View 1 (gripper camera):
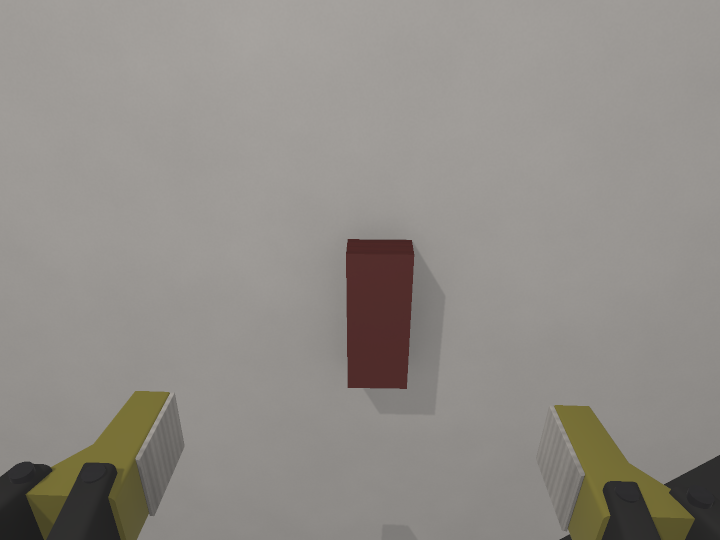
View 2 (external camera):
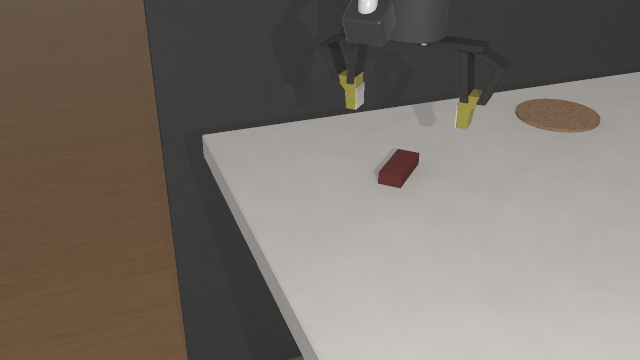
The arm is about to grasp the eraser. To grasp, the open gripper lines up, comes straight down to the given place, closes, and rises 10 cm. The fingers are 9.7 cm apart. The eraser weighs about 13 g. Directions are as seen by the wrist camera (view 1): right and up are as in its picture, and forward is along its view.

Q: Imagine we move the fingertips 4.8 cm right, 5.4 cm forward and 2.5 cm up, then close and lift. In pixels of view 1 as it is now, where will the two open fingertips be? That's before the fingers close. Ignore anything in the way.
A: [357, 310] and [617, 319]

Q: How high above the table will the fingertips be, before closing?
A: 0.5 cm

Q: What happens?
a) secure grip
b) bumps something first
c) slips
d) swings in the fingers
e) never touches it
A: b
